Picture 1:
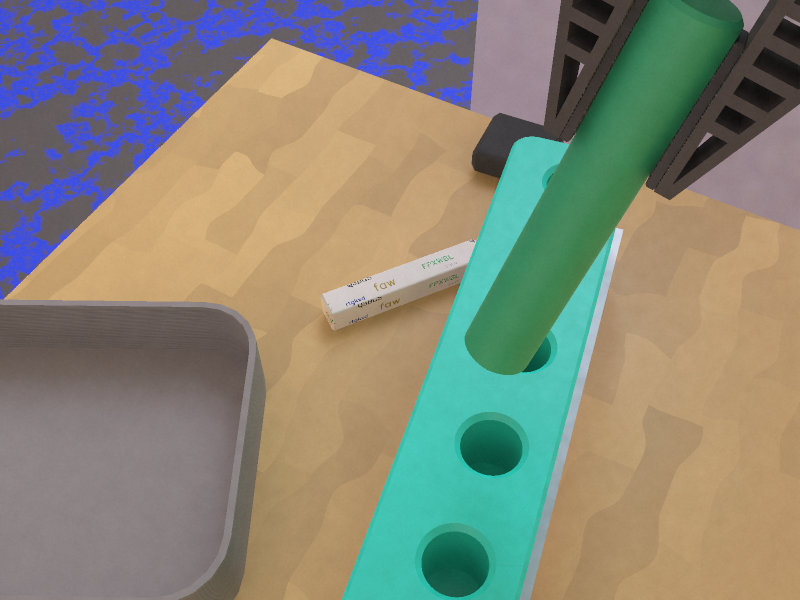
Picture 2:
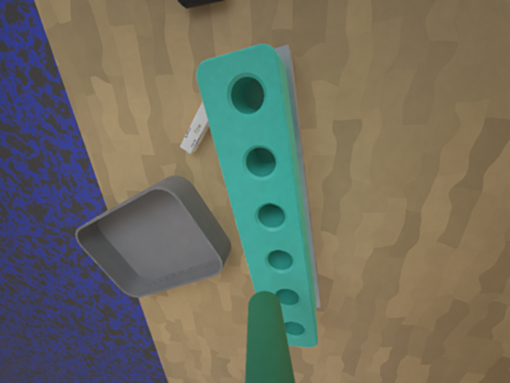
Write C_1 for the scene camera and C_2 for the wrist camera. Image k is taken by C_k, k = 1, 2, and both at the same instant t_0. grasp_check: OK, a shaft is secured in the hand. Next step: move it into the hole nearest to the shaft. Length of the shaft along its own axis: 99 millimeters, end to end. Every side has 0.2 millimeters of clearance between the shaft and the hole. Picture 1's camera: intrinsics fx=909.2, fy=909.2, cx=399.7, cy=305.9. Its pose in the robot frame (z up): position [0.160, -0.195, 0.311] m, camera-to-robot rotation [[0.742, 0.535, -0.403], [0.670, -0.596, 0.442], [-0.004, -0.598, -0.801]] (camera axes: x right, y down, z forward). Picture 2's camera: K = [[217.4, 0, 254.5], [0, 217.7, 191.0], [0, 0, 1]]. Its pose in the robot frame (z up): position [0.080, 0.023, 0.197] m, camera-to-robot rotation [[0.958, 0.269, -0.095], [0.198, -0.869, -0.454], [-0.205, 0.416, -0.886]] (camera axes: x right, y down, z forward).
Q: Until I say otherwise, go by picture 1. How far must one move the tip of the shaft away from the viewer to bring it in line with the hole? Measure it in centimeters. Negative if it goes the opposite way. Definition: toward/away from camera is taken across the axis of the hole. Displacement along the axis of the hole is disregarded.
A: -0.6

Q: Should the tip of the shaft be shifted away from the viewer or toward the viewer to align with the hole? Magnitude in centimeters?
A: Toward, 0.6 cm

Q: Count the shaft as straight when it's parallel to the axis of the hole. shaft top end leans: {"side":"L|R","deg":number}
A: {"side":"R","deg":17}

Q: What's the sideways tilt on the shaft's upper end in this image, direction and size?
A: Right, 17°

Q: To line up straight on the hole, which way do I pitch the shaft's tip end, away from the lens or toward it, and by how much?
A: Away from the lens, 13°

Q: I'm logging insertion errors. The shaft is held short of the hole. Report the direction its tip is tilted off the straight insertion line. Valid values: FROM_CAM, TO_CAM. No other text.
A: TO_CAM
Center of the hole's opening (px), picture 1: [491, 444]
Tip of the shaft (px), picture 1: [495, 351]
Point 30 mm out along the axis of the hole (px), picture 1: [500, 389]
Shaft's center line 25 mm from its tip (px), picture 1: [535, 282]
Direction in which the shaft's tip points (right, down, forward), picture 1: [-0.32, 0.69, 0.65]
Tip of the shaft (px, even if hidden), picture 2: [264, 304]
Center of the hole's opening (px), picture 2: [279, 261]
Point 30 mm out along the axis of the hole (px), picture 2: [274, 298]
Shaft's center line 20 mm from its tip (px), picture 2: [266, 333]
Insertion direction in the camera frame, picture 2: [0.20, -0.42, 0.89]
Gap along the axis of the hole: 3.9 cm
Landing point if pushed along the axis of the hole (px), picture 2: [273, 256]
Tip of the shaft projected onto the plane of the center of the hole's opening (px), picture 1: [484, 425]

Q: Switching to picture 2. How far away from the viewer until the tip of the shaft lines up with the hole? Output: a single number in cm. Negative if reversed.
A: 0.4
